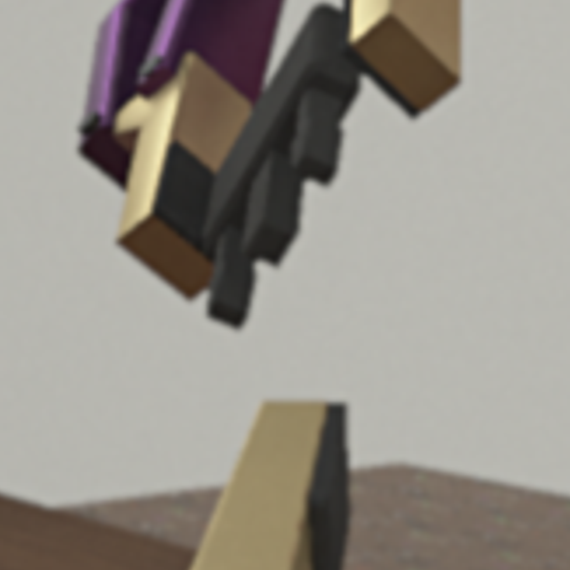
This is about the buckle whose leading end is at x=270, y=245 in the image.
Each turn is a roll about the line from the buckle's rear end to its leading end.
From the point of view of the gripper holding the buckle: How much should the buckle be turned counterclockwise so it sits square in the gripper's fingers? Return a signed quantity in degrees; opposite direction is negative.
+18.4
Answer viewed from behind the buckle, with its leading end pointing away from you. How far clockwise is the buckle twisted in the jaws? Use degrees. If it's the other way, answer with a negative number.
+18.4
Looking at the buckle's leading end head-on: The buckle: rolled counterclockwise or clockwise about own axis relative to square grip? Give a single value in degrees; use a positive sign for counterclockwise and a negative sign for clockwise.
+18.4
